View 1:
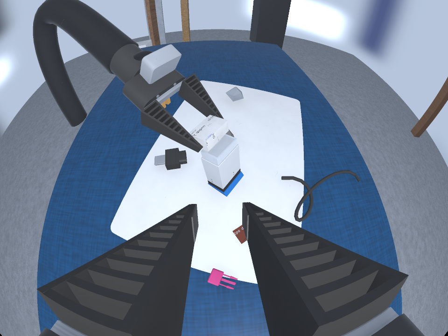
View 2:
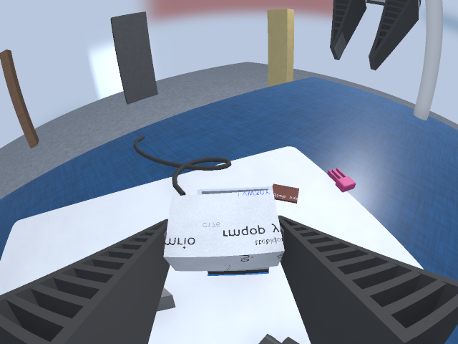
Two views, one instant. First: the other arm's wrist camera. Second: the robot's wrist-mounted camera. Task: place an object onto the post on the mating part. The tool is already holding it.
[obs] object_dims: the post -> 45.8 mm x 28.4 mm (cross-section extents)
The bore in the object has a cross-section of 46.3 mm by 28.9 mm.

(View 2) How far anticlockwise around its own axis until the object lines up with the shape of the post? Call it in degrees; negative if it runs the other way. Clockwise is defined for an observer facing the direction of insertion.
-2
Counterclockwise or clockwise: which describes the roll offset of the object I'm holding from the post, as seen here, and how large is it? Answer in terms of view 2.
Counterclockwise, 2°.
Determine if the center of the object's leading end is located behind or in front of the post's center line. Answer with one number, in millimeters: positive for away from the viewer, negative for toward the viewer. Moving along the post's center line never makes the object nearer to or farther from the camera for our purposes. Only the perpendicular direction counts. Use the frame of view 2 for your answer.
-20
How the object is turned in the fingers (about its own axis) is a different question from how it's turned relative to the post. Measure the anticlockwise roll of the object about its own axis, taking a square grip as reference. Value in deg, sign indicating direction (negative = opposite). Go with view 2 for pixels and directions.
0
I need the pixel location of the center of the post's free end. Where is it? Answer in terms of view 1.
[219, 144]
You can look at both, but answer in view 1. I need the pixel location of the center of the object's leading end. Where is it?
[210, 137]
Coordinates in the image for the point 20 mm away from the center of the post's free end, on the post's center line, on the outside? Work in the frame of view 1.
[217, 133]
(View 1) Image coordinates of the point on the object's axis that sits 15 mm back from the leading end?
[208, 129]
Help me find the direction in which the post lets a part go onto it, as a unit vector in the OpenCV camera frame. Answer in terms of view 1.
[0.11, 0.63, 0.77]
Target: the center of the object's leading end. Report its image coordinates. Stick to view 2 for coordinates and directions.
[225, 240]
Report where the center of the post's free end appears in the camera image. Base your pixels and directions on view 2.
[235, 207]
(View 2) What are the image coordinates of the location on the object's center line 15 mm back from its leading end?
[223, 227]
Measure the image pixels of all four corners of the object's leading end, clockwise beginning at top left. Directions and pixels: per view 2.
[180, 216], [268, 211], [277, 266], [175, 271]
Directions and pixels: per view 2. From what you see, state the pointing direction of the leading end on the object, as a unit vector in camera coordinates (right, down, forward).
[0.06, 0.69, 0.72]
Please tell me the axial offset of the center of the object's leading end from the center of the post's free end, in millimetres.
0 mm
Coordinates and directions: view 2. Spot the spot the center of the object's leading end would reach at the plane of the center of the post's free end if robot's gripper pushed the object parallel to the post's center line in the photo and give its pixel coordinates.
[225, 241]
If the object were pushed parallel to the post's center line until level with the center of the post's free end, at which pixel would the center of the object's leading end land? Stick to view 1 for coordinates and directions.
[210, 137]
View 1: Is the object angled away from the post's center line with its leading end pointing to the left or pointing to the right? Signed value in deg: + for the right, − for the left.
0
